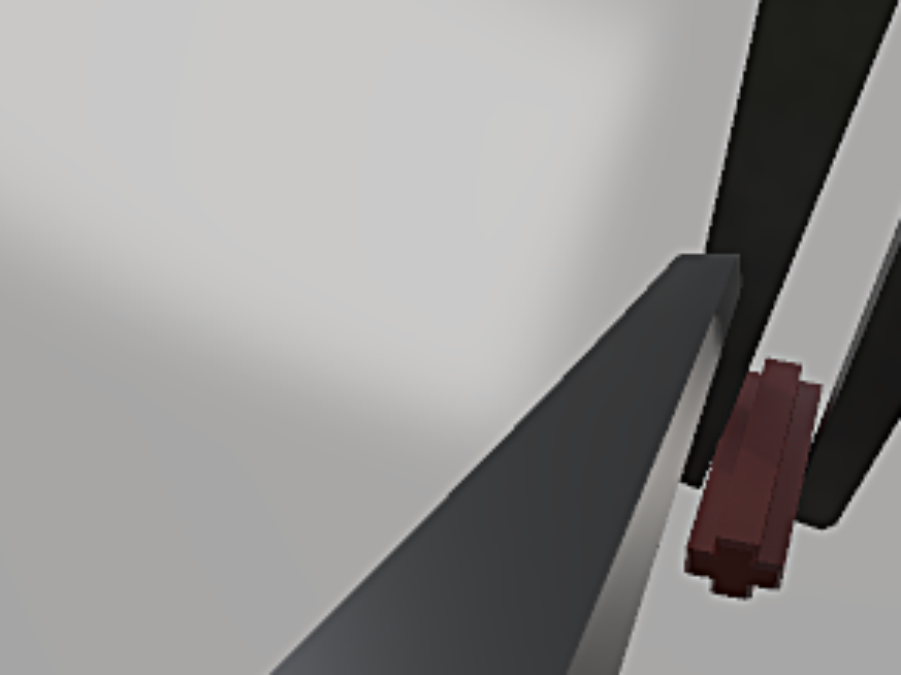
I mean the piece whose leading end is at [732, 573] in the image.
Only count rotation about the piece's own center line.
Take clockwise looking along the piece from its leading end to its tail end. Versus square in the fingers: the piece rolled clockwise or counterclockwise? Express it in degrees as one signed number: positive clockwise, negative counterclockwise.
-13
